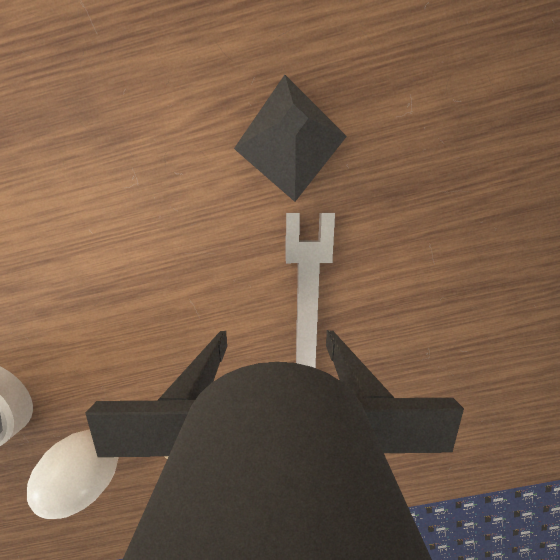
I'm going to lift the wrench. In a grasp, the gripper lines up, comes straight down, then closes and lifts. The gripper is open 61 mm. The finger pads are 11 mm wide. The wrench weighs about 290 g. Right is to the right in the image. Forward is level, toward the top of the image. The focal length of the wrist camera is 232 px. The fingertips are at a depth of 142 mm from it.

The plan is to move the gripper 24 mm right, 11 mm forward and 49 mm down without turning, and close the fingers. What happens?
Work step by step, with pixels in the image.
Open fingertips: [269, 295] and [344, 295]
Their height above the table: 14 mm
Way in: clear.
Between the pads: nothing. They close 4 mm short of it.
Answer: The fingers miss it, and close on air.

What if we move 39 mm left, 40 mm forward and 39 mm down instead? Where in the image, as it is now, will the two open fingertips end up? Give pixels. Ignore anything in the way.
[181, 261] and [265, 261]

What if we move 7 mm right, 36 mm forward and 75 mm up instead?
[185, 361] and [420, 359]

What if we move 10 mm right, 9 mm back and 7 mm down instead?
[245, 345] and [338, 344]

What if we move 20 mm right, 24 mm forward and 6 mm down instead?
[259, 297] and [358, 297]

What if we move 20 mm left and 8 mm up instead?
[190, 346] and [295, 345]

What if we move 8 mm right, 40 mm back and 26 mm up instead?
[236, 426] and [346, 425]
